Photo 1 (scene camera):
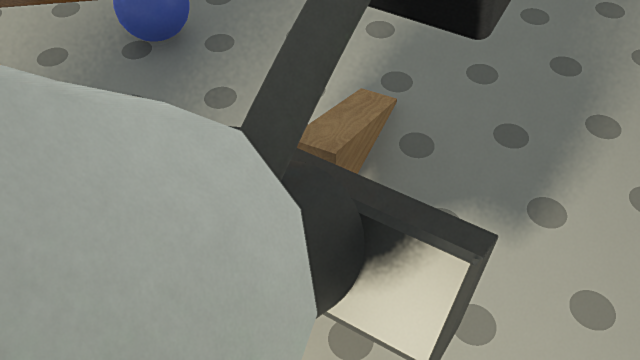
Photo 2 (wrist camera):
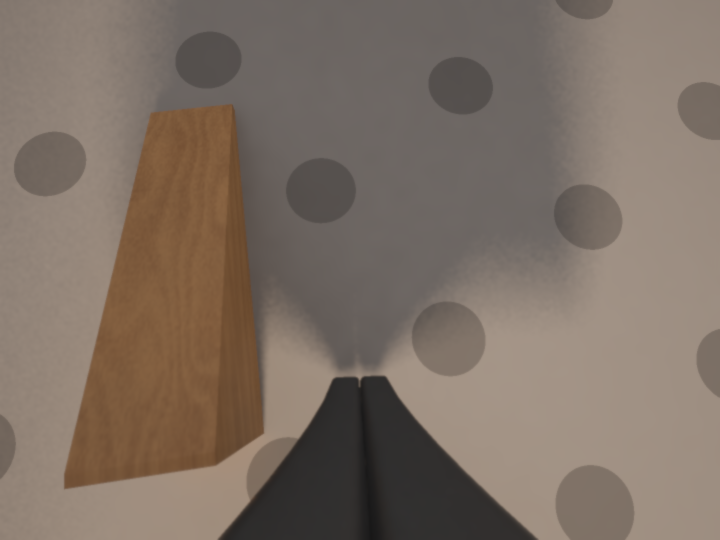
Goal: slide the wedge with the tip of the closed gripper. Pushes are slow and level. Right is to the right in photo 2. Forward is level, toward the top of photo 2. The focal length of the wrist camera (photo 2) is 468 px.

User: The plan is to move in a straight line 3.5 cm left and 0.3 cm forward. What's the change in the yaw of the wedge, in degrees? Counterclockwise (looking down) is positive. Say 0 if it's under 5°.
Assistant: -29
